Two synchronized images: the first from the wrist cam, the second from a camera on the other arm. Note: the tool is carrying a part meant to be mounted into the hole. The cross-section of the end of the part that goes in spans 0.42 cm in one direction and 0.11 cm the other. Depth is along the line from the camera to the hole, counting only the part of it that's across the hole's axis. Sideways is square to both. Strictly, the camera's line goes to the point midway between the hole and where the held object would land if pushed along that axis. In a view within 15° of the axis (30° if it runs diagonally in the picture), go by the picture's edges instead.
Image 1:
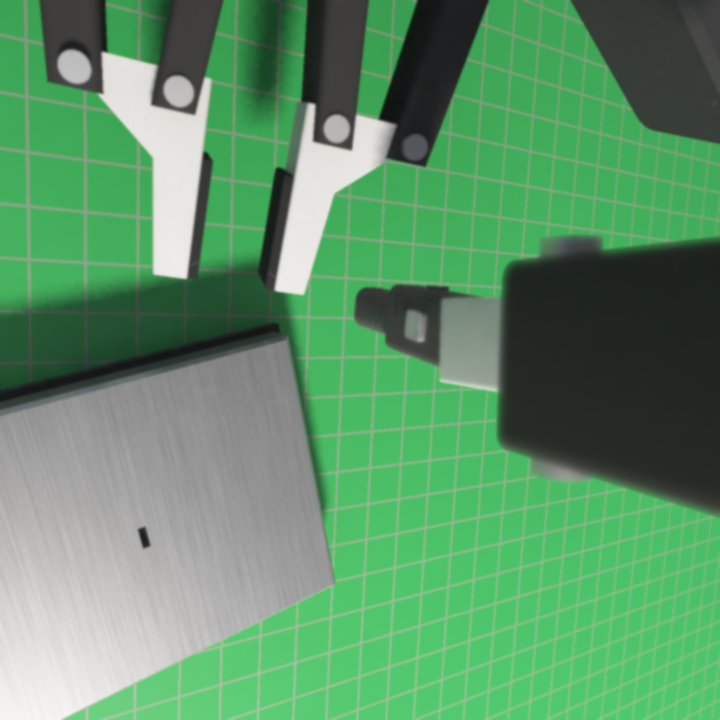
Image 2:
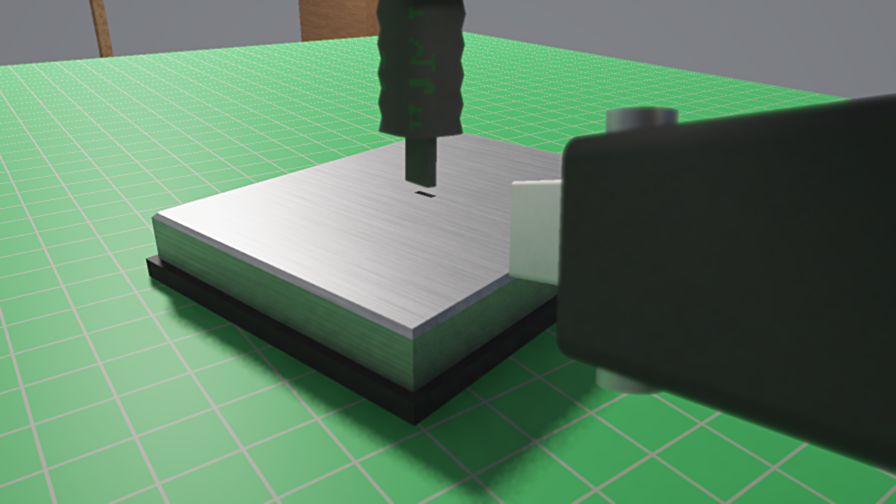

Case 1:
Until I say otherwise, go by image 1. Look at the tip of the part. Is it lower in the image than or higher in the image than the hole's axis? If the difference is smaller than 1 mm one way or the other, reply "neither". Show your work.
Tip at (359, 303), hole at (144, 537)
Gap along the axis ≈ 24.1 mm
Pushed straight in, it lands at (307, 299)
Its miss has a component of 287.5 px toward the top of the picture
Scale that way ≈ 4.52 px/mm
Offset = 287.5 / 4.52 = 63.6 mm
=> Higher

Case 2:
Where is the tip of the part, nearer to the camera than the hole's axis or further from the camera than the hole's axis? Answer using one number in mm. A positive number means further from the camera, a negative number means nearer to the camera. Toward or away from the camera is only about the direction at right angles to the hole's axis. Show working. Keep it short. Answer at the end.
Image 1: tip at (359, 303), hole at (144, 537)
Image 2: tip at (420, 183), hole at (425, 194)
Let g be the gap along the axis, d the offset away from image 1's camera, and s the offset downward in image 1
s ≈ -63.6 mm
In image 1 it looks -17.5 mm out along the axis: 0.42 g + 0.77 d + 0.47 s = -17.5
In image 2 it looks 1.1 mm out along the axis: 0.94 g - 0.01 d + 0.34 s = 1.1
Solving: g = 24.2 mm, d = 2.9 mm
=> 2.9

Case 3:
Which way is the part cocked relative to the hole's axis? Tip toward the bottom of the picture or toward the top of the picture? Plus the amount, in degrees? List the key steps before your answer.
Tip at (359, 303)
20 mm back along its center line: (410, 318)
If it were straight, that would be at (418, 308)
The difference has a component of 11.8 px toward the bottom of the picture
At about 5.54 px/mm, that's 11.8 / 5.54 = 2.1 mm
Its rear end leans asin(2.1 / 20) = 6° that way, so its tip points toward the top of the picture
=> Up, 6°

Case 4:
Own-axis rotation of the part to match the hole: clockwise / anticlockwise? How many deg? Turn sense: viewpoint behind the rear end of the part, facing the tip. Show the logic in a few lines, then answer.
Across its tip, its midline runs from (358, 314) to (360, 293)
Matched to the hole, that would run from (360, 314) to (358, 293)
So it's rolled about 14° clockwise
=> Anticlockwise, 14°

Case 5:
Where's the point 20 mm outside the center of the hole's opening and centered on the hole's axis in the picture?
(166, 576)

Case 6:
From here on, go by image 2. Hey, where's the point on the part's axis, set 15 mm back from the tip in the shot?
(420, 34)

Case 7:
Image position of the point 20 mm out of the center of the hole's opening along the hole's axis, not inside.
(424, 96)

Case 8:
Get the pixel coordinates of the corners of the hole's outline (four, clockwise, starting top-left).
(413, 192), (419, 190), (436, 195), (431, 198)

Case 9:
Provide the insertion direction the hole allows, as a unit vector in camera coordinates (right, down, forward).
[-0.01, 0.91, 0.42]

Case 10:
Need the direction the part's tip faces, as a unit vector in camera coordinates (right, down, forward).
[-0.01, 0.95, 0.32]

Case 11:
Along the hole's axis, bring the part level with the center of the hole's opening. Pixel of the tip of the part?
(421, 374)
